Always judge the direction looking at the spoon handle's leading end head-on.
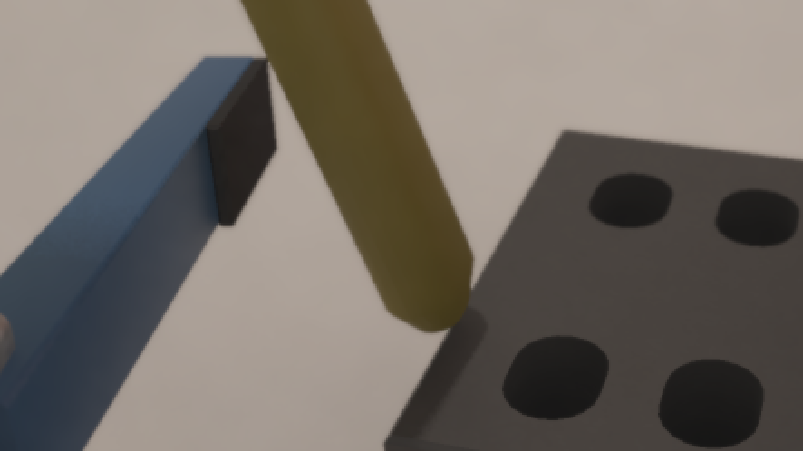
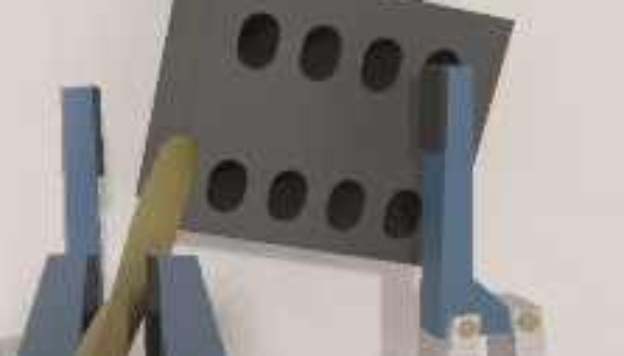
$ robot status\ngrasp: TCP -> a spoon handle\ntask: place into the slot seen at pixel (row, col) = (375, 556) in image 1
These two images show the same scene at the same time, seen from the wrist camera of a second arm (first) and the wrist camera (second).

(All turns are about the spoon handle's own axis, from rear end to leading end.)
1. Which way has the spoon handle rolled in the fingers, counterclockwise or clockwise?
Counterclockwise
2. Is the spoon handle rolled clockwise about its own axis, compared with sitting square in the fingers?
No
